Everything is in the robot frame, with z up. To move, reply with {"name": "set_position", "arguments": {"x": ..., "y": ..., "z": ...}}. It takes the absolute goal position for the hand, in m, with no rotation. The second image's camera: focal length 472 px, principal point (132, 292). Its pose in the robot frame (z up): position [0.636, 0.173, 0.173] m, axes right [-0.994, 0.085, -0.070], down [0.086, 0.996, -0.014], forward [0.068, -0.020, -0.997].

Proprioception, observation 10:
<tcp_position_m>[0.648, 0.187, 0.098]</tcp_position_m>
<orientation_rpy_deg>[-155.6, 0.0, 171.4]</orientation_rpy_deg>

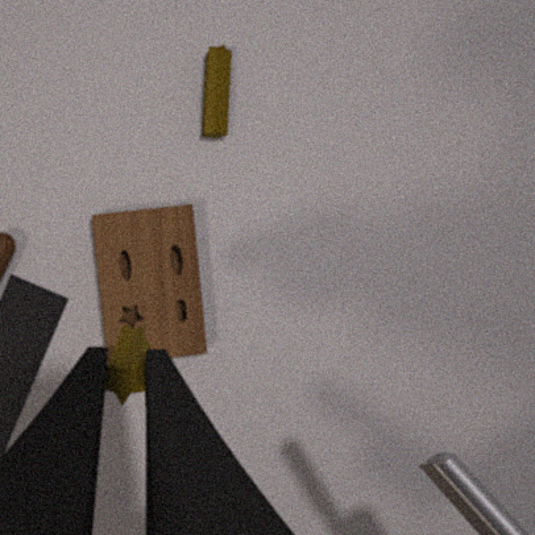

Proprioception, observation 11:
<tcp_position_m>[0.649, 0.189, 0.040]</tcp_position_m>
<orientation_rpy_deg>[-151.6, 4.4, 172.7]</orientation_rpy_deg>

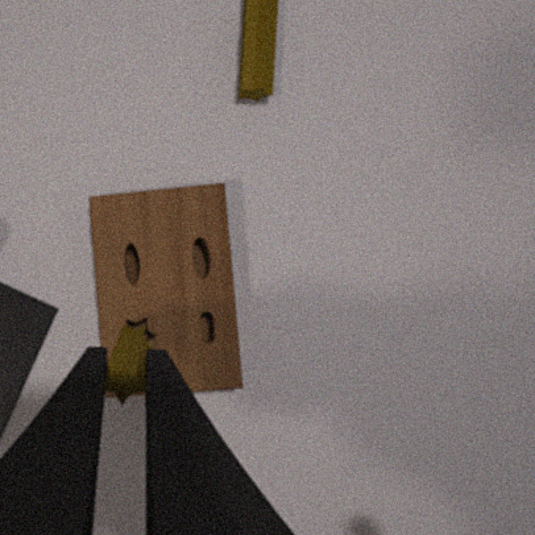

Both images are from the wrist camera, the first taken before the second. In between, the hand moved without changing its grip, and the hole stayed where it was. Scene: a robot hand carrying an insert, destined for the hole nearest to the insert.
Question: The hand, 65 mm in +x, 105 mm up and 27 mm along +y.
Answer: {"name": "set_position", "arguments": {"x": 0.714, "y": 0.216, "z": 0.145}}
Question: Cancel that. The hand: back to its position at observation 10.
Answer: {"name": "set_position", "arguments": {"x": 0.648, "y": 0.187, "z": 0.098}}
